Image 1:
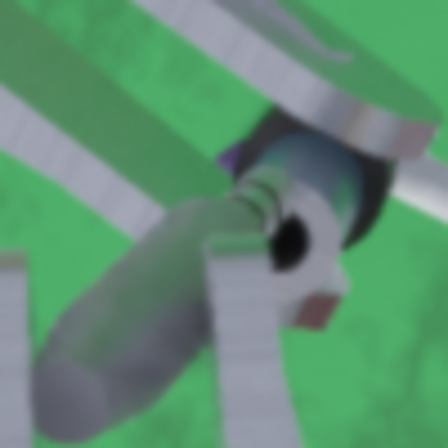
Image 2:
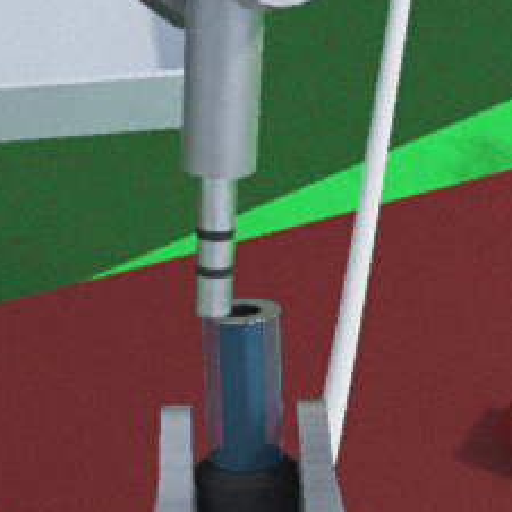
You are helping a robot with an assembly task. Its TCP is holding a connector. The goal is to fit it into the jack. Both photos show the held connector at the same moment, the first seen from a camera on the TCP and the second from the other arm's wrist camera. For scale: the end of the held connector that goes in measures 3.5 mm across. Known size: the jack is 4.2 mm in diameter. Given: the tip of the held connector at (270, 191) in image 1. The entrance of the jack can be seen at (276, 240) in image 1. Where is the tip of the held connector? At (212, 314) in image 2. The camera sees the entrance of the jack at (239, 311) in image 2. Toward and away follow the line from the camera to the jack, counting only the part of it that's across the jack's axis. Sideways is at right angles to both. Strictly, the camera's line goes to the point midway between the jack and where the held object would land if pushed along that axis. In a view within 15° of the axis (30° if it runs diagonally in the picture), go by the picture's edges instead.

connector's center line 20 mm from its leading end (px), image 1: (179, 284)
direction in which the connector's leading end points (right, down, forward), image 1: [0.32, -0.31, 0.90]
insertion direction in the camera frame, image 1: [0.21, -0.27, 0.94]
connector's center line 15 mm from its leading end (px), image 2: (218, 156)
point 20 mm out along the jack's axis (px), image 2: (230, 94)
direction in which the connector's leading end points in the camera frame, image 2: [-0.04, 0.88, 0.48]
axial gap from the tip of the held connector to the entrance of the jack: 0.3 mm
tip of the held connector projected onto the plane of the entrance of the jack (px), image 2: (212, 317)
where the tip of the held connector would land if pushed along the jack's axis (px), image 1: (271, 190)

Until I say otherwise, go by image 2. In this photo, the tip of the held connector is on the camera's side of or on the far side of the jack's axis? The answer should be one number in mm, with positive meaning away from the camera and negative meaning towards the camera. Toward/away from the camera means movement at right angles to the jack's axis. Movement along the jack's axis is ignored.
-1.8

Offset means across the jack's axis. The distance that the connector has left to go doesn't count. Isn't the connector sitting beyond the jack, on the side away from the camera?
No

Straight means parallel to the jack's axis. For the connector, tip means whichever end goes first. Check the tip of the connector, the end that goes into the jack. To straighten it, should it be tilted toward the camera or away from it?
Toward the camera

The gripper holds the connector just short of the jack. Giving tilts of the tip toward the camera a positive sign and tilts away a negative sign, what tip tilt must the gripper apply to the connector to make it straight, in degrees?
+5°

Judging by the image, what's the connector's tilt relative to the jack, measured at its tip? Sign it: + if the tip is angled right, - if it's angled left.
-5°
